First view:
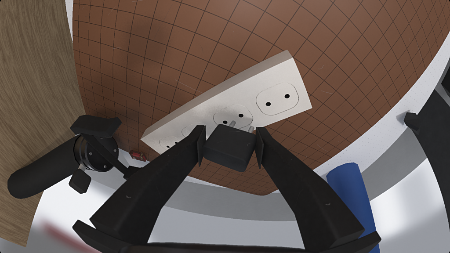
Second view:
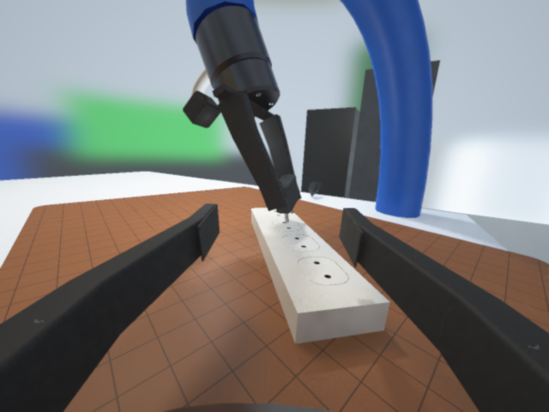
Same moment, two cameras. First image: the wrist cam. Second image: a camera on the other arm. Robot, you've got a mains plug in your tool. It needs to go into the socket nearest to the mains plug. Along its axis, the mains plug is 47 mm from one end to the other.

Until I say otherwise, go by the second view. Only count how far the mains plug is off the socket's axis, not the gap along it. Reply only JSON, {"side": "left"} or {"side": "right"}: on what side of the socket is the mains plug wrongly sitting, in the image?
{"side": "right"}
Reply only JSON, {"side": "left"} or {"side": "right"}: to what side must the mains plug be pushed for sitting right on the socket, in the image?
{"side": "left"}
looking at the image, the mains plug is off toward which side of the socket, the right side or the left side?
the right side
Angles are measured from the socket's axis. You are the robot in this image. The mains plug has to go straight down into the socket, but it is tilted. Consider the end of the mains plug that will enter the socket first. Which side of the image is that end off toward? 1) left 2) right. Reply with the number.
2
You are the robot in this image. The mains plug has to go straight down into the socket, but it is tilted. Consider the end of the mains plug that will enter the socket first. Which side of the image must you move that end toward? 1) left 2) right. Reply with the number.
1
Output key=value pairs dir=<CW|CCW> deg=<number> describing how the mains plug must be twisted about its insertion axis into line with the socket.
dir=CCW deg=34
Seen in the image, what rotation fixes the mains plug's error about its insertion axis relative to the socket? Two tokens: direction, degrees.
anticlockwise 34
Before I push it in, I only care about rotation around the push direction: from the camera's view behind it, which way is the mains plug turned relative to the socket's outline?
Clockwise
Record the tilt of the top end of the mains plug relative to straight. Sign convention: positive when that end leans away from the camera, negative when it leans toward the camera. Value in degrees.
-16°
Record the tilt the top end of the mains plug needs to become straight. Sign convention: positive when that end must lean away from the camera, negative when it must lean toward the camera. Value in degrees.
16°
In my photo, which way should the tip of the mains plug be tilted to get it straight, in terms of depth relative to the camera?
Toward the camera
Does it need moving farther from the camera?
No.
